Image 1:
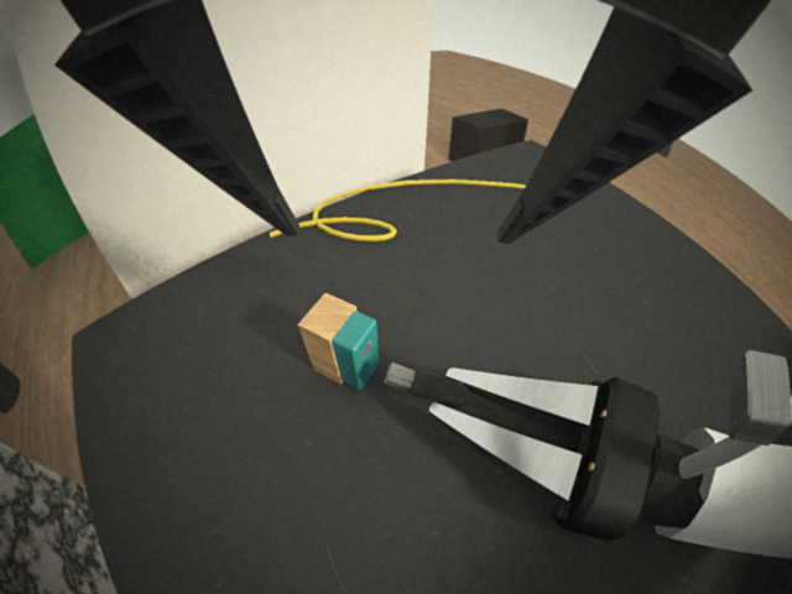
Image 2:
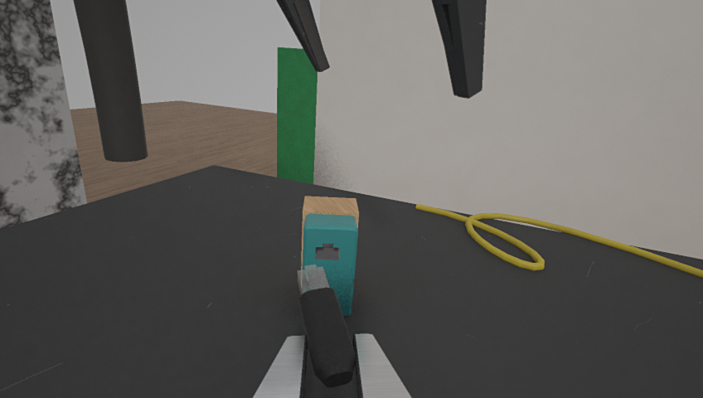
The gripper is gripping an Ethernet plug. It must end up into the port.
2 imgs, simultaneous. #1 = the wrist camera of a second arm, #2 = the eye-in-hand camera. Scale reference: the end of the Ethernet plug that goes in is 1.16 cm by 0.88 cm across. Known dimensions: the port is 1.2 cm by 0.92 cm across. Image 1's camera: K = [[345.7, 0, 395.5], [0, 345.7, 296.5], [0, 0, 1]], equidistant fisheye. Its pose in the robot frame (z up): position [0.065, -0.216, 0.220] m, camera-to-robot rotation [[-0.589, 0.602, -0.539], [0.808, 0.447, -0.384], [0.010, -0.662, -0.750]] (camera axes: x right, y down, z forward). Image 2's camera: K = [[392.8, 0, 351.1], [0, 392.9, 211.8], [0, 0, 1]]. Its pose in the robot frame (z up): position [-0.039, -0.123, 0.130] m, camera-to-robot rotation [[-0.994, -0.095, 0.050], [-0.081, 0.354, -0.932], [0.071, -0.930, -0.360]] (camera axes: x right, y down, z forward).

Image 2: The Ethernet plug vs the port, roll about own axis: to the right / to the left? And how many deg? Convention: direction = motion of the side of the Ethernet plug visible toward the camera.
left, 3 degrees
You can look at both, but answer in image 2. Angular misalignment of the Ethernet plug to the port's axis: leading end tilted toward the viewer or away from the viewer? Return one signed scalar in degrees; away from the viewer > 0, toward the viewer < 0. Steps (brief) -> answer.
Leading end at (310, 273)
50 mm back along its center line: (337, 374)
If it were straight, that would be at (304, 349)
The difference has a component of 32.3 px away from the viewer
At about 2.3 px/mm, that's 32.3 / 2.3 = 14.0 mm
Its back end leans asin(14.0 / 50) = 16° that way, so its leading end points toward the viewer
=> -16
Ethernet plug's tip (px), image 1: (388, 372)
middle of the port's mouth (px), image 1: (366, 349)
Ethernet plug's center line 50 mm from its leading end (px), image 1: (463, 398)
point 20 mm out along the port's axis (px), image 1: (395, 362)
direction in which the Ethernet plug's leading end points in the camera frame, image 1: [-0.93, -0.36, -0.07]
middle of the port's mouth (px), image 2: (327, 253)
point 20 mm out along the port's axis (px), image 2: (327, 274)
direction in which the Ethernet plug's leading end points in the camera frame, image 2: [-0.28, -0.61, 0.75]
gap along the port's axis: 19.4 mm
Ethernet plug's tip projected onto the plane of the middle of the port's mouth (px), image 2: (311, 253)
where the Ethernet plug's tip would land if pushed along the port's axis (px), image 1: (360, 359)
